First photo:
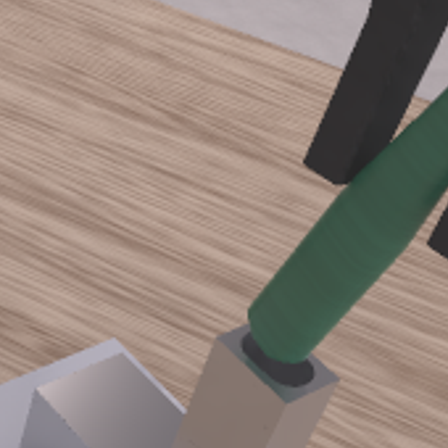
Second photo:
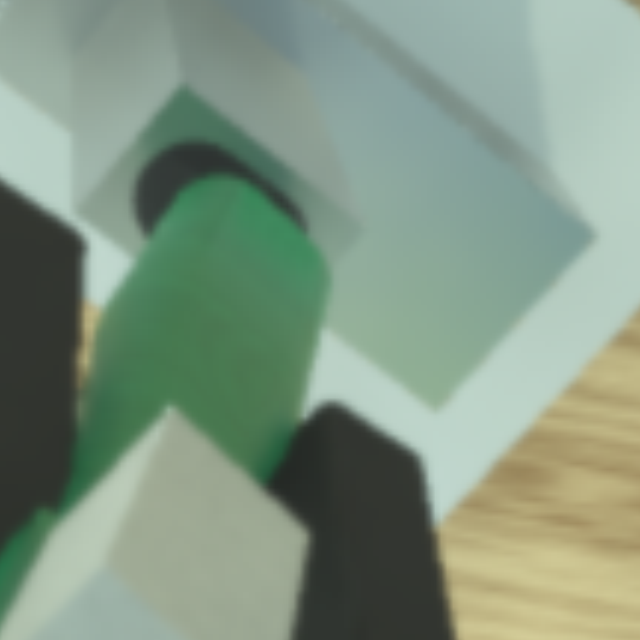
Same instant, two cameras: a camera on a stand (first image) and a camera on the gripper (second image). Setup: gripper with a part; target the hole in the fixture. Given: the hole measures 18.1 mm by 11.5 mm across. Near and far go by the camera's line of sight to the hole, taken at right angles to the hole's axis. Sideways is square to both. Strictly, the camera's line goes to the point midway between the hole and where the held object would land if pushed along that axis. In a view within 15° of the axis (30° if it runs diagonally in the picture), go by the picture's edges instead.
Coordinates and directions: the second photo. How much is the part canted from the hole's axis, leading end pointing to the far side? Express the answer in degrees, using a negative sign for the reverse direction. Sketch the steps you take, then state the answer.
Leading end at (252, 247)
50 mm back along its center line: (186, 402)
If it were straight, that would be at (316, 508)
The difference has a component of 122.8 px to the near side
At about 13.25 px/mm, that's 122.8 / 13.25 = 9.3 mm
Its rear end leans asin(9.3 / 50) = 11° that way, so its leading end points to the far side
Final answer: 11

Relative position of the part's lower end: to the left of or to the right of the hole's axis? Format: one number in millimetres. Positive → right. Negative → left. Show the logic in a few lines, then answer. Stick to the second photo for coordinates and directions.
Leading end at (252, 247), hole at (220, 221)
Gap along the axis ≈ 2.4 mm
Pushed straight in, it lands at (249, 238)
Its miss has a component of 24.3 px right
Scale that way ≈ 10.72 px/mm
Offset = 24.3 / 10.72 = 2.3 mm
Final answer: 2.3

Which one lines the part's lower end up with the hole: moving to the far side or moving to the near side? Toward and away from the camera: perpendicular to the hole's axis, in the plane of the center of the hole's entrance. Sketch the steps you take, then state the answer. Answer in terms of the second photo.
The second photo: leading end at (252, 247), hole at (220, 221)
The first photo: leading end at (269, 341), hole at (277, 357)
Let g be the gap along the axis, d the offset away from the second photo's camera, and s the offset to the right in the second photo
s ≈ 2.3 mm
In the second photo it looks 3.0 mm out along the axis: 0.35 g + 0.94 d - 0.02 s = 3.0
In the first photo it looks 2.7 mm out along the axis: 0.76 g + 0.6 d - 0.24 s = 2.7
Solving: g = 2.4 mm, d = 2.3 mm
Final answer: Near side

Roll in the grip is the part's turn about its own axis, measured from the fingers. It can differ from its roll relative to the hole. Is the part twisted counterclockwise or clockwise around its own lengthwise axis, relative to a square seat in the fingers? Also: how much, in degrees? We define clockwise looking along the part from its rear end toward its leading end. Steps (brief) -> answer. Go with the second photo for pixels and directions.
Across its leading end, its midline runs from (212, 210) to (291, 284)
Square in the fingers, that would run from (209, 214) to (294, 280)
So it's rolled about 5° clockwise
Final answer: 5° clockwise

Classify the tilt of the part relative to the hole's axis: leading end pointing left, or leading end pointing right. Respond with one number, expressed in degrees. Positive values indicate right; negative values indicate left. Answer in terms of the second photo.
8

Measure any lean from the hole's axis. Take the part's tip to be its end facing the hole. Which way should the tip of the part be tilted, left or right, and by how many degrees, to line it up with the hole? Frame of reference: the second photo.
Left, 8 degrees
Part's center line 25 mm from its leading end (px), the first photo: (327, 273)
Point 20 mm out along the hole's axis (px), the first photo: (308, 289)
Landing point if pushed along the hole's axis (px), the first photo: (266, 349)
